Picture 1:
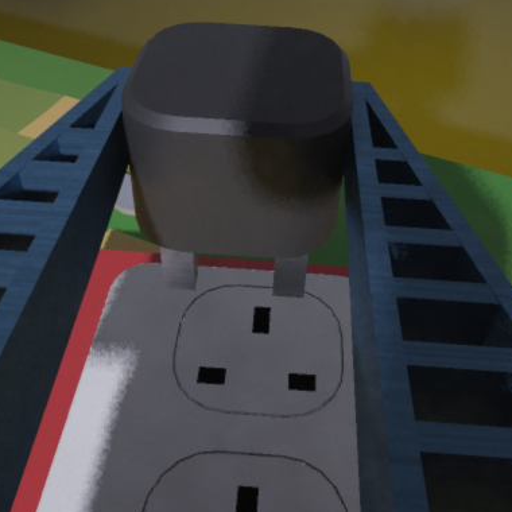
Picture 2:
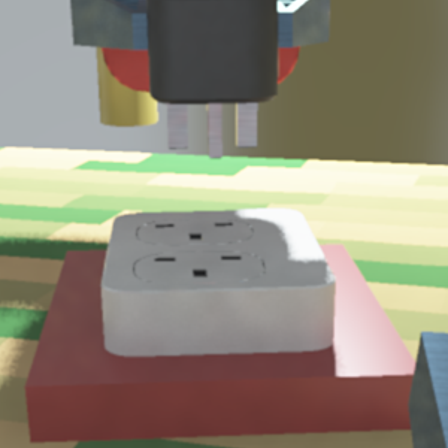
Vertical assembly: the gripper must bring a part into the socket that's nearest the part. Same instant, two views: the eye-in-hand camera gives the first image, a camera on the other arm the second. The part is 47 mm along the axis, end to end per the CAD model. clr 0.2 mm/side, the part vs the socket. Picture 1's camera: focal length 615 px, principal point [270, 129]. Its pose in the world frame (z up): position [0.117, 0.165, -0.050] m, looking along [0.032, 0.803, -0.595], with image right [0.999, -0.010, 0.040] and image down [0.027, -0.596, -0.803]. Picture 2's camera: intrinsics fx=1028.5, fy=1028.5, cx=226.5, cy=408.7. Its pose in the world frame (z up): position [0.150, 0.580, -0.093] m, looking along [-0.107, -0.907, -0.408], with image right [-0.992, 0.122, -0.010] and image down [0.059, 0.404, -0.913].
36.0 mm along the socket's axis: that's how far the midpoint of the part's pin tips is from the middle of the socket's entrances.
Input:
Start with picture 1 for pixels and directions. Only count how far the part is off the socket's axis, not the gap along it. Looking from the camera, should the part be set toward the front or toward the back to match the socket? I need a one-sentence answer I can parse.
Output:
It should be set toward the back.

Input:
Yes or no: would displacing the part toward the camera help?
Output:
No

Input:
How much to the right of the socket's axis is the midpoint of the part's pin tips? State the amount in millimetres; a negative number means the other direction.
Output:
-5.5

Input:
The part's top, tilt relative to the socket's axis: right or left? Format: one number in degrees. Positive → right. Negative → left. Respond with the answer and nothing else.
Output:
0

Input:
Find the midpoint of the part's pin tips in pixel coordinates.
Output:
[239, 251]

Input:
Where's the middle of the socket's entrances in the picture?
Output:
[259, 344]

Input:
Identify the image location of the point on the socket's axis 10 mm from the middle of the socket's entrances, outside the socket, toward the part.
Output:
[260, 320]

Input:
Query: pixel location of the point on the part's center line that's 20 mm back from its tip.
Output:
[240, 182]

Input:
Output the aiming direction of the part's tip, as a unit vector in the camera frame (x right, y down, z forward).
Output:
[-0.04, 0.80, 0.59]

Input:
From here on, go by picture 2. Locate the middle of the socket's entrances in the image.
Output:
[199, 266]

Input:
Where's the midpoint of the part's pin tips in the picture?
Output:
[213, 152]

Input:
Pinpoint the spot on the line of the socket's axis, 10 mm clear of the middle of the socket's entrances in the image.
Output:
[198, 236]

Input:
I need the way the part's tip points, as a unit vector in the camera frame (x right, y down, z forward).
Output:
[0.01, 0.91, 0.41]

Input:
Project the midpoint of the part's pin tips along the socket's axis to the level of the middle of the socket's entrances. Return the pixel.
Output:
[215, 264]

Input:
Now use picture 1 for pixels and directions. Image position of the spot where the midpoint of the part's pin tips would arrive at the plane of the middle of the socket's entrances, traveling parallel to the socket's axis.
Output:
[237, 349]
